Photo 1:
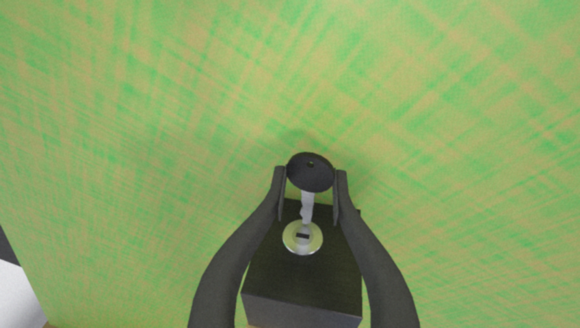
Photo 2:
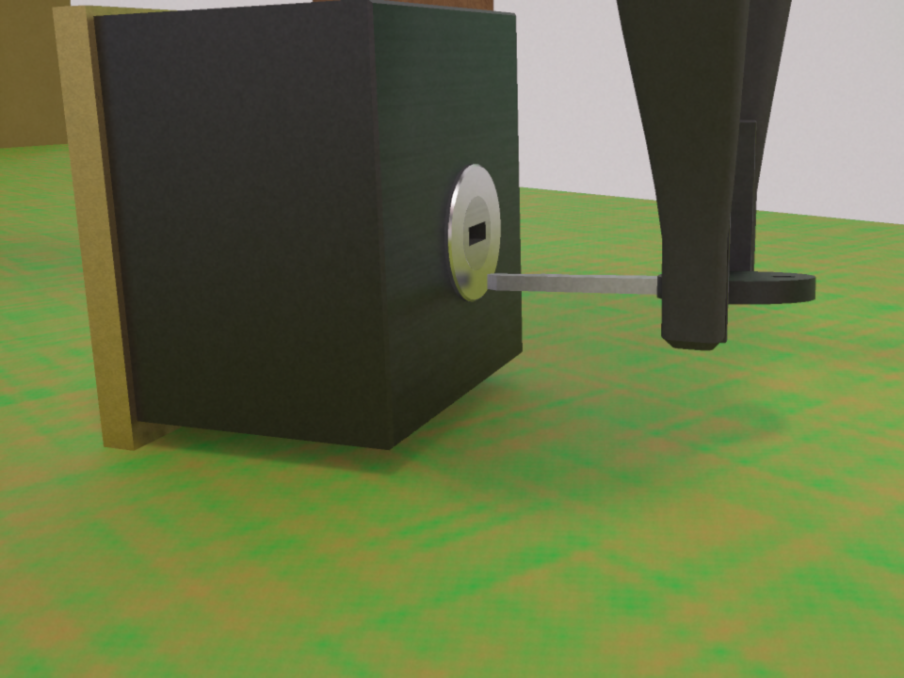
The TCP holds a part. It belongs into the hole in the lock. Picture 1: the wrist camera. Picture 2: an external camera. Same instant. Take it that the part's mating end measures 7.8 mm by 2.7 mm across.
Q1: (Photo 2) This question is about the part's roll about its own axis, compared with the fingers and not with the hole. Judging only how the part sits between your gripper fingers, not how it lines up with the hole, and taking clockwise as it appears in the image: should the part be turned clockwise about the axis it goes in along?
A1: No
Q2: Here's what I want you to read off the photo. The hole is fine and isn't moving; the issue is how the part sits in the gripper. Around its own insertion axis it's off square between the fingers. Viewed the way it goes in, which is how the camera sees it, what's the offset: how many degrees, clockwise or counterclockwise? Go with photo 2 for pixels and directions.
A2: 12 degrees clockwise
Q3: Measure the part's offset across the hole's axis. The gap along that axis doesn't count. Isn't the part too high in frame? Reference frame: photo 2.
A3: No
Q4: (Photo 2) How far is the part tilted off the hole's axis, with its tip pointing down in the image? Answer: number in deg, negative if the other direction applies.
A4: 1
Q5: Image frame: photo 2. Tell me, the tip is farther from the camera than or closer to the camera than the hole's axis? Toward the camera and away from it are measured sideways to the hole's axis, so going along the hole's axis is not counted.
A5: farther
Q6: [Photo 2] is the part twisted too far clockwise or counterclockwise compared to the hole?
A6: clockwise
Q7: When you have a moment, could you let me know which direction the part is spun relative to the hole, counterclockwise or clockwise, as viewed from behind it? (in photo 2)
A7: Clockwise
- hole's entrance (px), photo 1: (302, 235)
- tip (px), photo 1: (304, 222)
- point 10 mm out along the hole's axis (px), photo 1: (303, 226)
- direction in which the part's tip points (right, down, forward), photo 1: [-0.02, 0.73, 0.68]
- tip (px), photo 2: (489, 281)
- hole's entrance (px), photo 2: (477, 233)
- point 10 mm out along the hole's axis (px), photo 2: (528, 234)
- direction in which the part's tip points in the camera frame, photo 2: [-0.91, -0.04, 0.40]
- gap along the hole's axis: 2.1 mm
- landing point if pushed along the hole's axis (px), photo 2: (478, 280)
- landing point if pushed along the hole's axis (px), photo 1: (304, 224)
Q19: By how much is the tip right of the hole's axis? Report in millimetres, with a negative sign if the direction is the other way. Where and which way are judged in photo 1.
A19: 0.5
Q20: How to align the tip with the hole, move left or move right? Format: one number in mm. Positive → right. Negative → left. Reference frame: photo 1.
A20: -0.5
